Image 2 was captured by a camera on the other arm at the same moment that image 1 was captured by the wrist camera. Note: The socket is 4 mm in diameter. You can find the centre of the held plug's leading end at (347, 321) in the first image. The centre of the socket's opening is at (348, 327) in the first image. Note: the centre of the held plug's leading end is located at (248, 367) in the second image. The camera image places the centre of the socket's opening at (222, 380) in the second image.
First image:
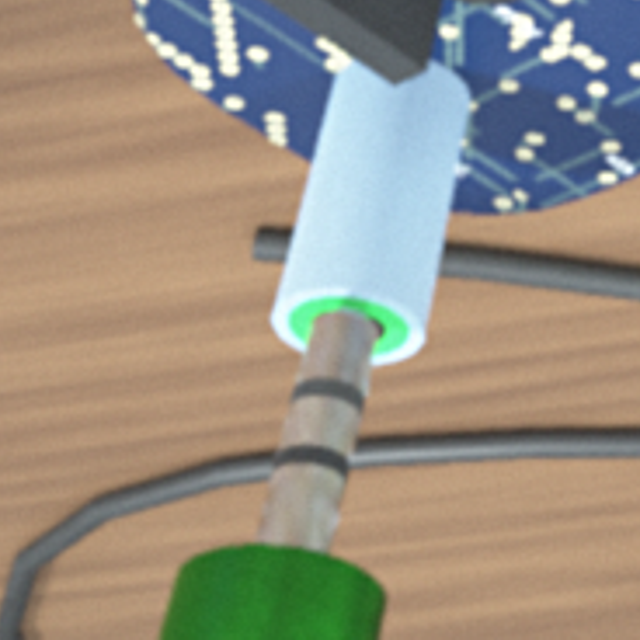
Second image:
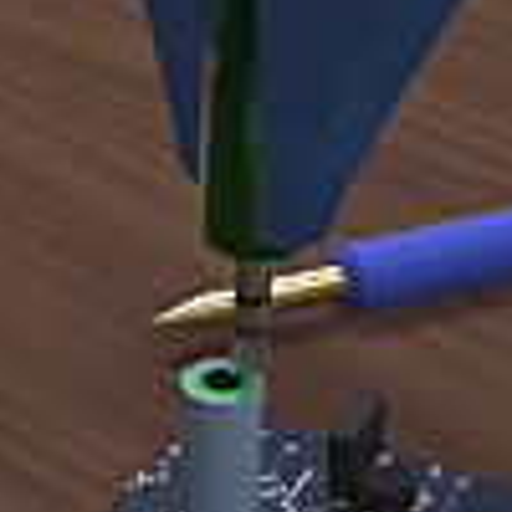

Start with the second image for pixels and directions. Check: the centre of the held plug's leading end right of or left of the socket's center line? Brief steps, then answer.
Leading end at (248, 367), socket at (222, 380)
Gap along the axis ≈ 1.1 mm
Pushed straight in, it lands at (248, 377)
Its miss has a component of 26.0 px right
Scale that way ≈ 10.46 px/mm
Offset = 26.0 / 10.46 = 2.5 mm
Answer: Right
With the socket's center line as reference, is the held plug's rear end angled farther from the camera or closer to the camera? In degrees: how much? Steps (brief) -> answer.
If it were straight, the held plug would be seen about 58° from end-on
It's seen about 59° from end-on
Its rear end leans 59 - 58 = 1° farther from the camera, so its leading end points closer to the camera
Answer: Farther, 1°
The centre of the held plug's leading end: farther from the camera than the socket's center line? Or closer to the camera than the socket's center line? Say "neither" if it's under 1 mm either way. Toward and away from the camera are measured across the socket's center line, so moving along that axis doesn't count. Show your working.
The second image: leading end at (248, 367), socket at (222, 380)
The first image: leading end at (347, 321), socket at (348, 327)
Let g be the gap along the axis, d the offset away from the second image's camera, and s the offset to the right in the second image
s ≈ 2.5 mm
In the second image it looks 1.3 mm out along the axis: 0.85 g + 0.53 d = 1.3
In the first image it looks -0.1 mm across the axis (right is positive): -0.98 d + 0.21 s = -0.1
Solving: g = 1.1 mm, d = 0.6 mm
Answer: neither
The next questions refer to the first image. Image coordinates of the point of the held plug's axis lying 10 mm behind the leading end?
(302, 507)
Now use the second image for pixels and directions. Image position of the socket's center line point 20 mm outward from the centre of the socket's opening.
(222, 194)
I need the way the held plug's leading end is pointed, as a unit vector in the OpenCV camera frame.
[-0.06, 0.84, 0.53]
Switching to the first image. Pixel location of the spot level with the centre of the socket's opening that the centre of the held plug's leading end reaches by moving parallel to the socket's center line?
(351, 302)
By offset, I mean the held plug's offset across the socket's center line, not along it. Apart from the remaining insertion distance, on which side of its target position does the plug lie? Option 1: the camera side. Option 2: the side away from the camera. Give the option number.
1
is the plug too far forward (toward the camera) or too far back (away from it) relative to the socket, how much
too far forward, 2.6 mm
